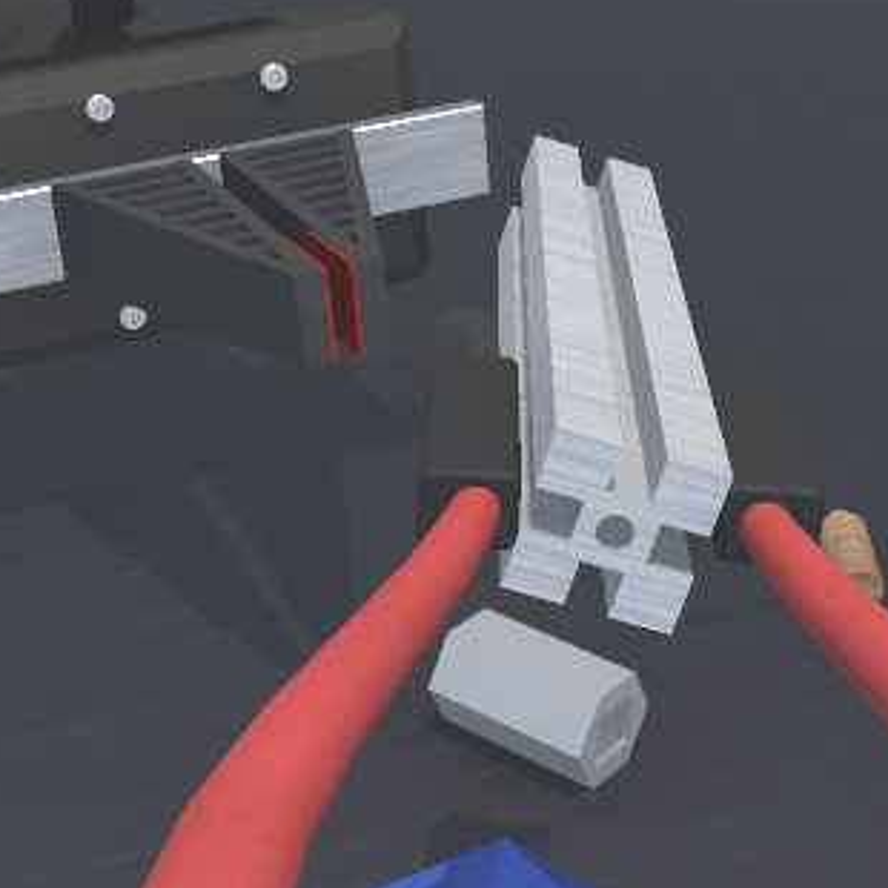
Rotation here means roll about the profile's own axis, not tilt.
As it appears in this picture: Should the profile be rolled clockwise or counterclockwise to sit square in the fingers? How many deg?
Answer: Counterclockwise, 14.1 degrees

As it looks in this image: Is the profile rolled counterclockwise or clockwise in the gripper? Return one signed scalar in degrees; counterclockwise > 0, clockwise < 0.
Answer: -14.1

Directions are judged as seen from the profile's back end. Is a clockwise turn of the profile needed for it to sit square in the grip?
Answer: No
